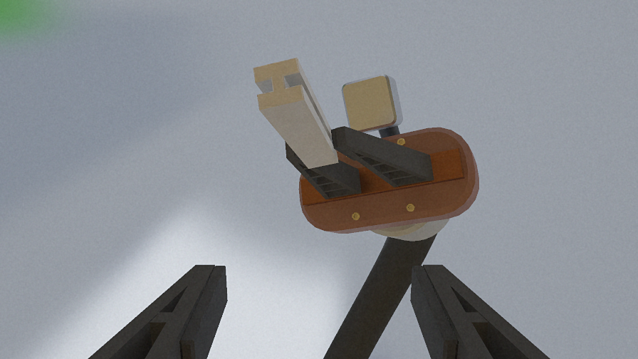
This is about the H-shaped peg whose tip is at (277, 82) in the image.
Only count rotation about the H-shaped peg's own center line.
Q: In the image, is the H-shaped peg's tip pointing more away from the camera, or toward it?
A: toward

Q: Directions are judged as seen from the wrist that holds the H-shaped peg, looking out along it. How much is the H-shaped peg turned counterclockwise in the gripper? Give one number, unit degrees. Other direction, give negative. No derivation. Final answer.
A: -4
